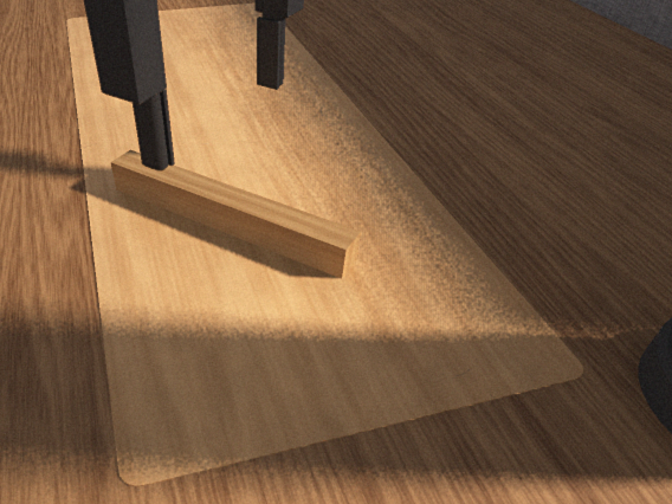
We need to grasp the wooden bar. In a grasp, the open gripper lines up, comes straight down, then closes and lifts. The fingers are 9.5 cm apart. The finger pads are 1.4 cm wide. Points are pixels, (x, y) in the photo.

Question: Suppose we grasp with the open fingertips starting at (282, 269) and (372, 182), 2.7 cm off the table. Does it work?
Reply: No.
